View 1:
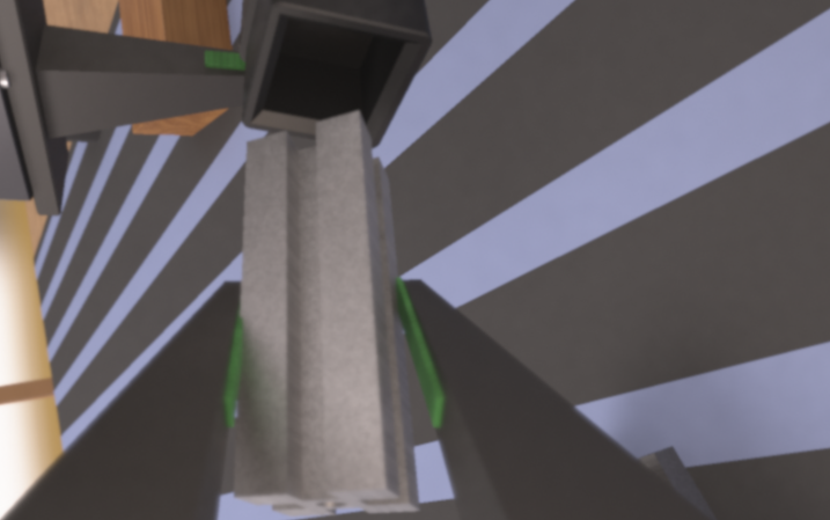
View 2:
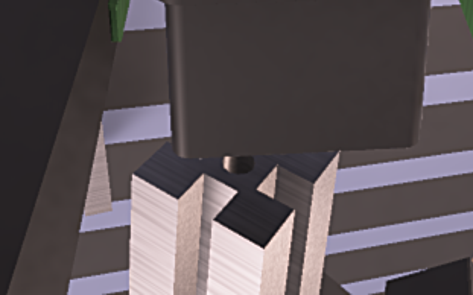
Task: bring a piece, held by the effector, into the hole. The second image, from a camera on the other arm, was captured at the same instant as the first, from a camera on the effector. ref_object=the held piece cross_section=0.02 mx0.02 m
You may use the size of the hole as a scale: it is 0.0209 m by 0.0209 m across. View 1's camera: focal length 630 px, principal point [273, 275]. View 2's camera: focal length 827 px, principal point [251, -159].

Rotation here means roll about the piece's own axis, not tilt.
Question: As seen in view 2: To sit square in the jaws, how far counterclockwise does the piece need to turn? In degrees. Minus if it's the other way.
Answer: 21
